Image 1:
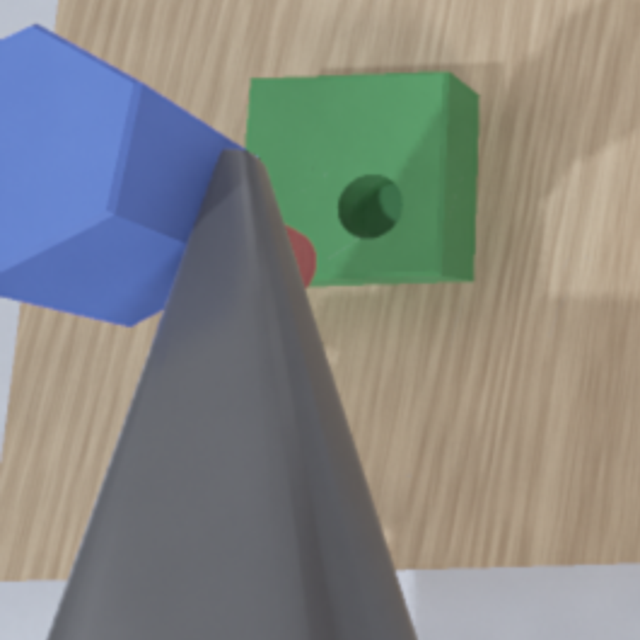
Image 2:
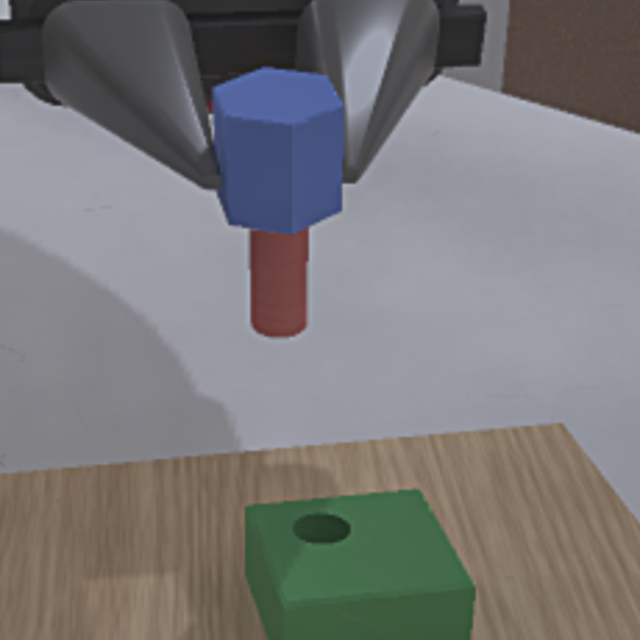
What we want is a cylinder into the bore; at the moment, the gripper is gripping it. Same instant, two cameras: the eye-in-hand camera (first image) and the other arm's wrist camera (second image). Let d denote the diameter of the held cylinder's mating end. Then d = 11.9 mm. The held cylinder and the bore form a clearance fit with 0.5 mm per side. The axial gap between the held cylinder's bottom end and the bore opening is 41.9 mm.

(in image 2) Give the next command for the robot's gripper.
Swing the cylinder's back end 8.4° away from the camera, pivoting on its tip. Shift the cylinder 10.1 mm right and 13.6 mm towards the camera. Then push it straight in.
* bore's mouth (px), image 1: (370, 206)
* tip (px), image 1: (274, 267)
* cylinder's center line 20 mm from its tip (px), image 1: (193, 231)
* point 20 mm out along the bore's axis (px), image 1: (315, 189)
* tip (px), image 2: (279, 322)
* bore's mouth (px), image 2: (321, 528)
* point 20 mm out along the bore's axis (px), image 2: (324, 447)
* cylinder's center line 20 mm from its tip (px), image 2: (278, 237)
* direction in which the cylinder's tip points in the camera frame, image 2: [0.02, 0.74, 0.68]
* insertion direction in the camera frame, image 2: [0.00, 0.83, 0.56]
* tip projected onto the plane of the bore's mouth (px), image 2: (276, 496)
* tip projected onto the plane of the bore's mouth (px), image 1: (400, 285)
